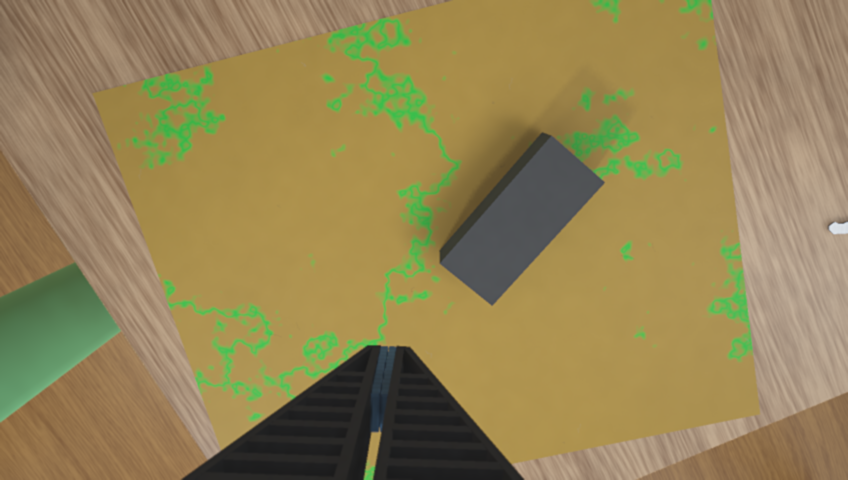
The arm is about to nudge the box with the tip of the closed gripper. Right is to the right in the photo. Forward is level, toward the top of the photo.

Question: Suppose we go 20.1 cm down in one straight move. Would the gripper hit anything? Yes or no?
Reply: No
